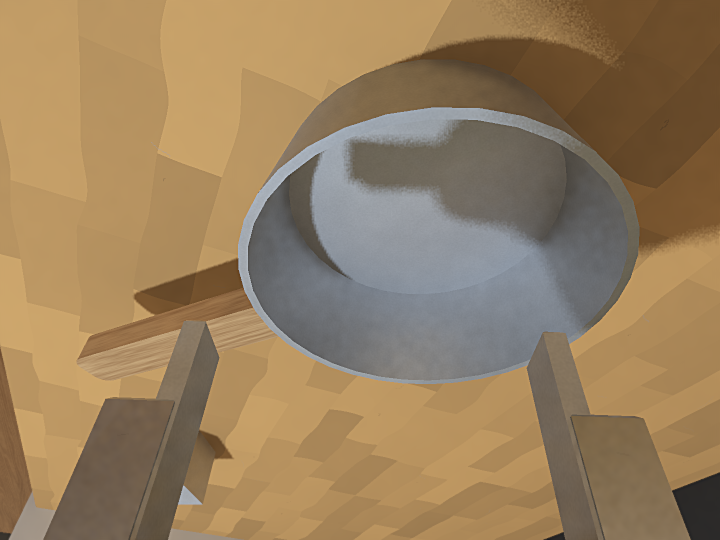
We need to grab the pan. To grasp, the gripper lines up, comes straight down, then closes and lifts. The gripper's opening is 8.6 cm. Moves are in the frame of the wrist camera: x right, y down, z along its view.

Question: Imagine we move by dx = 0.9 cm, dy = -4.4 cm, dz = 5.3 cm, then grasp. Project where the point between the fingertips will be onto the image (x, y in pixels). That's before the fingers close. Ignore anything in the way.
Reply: (392, 205)

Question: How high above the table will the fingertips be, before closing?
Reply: 3.0 cm

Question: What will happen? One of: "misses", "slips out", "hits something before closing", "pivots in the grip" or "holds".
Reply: hits something before closing

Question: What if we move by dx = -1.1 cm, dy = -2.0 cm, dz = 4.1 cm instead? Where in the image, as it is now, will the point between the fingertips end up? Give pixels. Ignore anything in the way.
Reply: (337, 269)

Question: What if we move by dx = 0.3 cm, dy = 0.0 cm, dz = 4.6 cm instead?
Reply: (378, 323)

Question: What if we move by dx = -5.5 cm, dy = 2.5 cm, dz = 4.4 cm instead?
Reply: (217, 394)

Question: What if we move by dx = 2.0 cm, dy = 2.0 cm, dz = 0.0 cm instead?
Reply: (445, 417)
